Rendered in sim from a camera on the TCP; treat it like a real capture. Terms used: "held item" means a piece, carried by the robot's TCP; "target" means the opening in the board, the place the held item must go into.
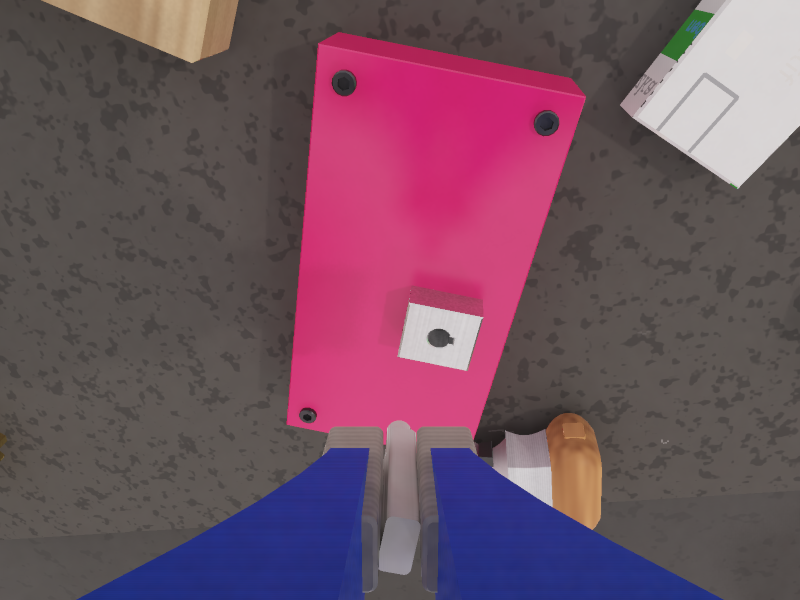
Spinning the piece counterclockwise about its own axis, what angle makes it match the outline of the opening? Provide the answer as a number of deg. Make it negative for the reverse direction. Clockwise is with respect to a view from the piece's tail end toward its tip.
1
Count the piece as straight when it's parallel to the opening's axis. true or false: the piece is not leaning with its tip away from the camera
false
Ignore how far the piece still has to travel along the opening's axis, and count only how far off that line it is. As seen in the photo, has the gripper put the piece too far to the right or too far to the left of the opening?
It has put it too far to the left.
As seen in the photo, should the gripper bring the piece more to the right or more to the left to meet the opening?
It should bring it more to the right.
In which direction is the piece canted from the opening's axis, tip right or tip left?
left
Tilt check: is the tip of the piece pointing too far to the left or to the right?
left
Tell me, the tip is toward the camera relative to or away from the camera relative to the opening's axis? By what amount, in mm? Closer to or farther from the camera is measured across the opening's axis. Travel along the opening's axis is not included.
away, 1.2 mm
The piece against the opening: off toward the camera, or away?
away
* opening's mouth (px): (438, 338)
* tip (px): (399, 431)
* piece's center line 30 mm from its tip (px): (398, 537)
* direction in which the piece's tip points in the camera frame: [0.00, -0.19, 0.98]
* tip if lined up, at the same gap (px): (431, 430)
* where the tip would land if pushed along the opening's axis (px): (413, 340)
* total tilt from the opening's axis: 21°
